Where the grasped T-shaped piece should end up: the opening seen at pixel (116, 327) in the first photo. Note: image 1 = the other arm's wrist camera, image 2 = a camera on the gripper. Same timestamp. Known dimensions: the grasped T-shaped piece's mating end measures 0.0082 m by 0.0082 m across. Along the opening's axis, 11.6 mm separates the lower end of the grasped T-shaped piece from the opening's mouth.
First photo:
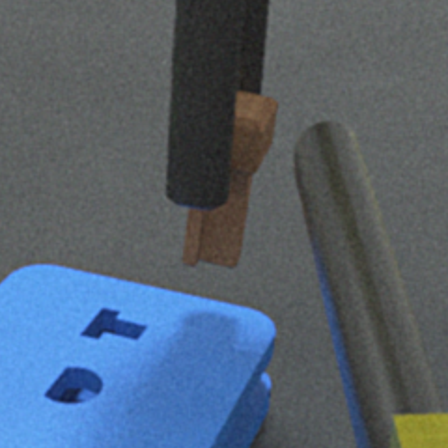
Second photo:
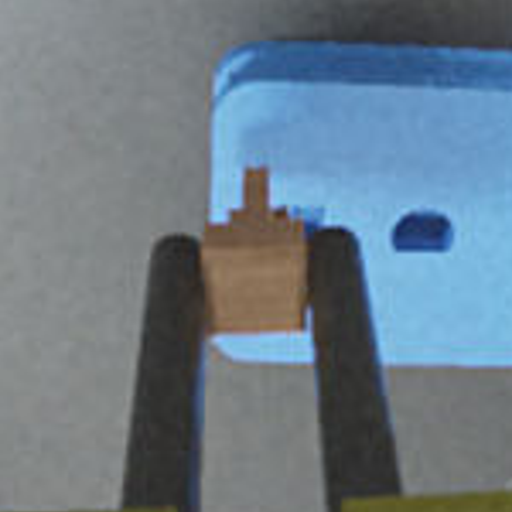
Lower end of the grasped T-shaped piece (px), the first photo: (212, 260)
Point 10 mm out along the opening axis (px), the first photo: (116, 274)
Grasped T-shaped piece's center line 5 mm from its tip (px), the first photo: (216, 233)
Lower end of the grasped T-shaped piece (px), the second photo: (257, 192)
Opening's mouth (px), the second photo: (306, 233)
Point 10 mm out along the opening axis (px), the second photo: (309, 271)
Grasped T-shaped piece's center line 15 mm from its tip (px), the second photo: (256, 245)
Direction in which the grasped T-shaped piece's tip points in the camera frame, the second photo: [0.05, -0.55, 0.83]
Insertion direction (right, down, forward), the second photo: [0.03, -0.61, 0.79]
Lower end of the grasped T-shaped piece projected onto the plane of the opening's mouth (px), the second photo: (256, 152)
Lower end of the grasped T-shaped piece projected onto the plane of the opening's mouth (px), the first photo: (210, 320)
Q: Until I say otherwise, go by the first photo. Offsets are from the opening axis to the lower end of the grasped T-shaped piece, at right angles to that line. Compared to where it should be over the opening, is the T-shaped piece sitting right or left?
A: right
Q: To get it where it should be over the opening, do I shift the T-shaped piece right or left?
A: left
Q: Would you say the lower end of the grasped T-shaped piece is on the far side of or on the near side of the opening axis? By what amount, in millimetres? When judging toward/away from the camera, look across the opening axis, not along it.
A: 2.6 mm to the far side
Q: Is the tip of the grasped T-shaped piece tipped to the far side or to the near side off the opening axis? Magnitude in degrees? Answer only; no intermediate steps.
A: 0.2° to the far side
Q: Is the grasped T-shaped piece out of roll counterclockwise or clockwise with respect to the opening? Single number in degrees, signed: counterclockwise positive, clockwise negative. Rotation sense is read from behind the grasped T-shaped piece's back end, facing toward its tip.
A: +5.0
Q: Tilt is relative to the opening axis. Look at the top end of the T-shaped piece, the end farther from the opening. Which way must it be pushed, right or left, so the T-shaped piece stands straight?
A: Left
